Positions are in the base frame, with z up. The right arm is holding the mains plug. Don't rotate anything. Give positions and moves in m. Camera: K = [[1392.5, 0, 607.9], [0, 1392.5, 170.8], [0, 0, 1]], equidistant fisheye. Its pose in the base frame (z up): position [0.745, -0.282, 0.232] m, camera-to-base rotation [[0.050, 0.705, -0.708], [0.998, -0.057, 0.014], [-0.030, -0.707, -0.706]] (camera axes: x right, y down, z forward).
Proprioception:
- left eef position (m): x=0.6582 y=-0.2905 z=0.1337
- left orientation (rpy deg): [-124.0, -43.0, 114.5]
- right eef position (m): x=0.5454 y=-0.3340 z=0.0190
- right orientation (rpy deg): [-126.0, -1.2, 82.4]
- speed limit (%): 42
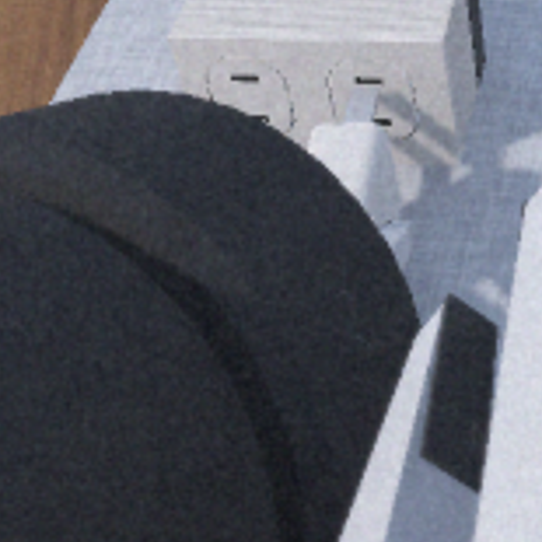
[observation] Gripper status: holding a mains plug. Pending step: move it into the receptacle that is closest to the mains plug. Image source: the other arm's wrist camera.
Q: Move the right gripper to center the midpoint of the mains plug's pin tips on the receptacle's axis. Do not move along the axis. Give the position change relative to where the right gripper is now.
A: x=0.0000 y=0.0000 z=0.0001
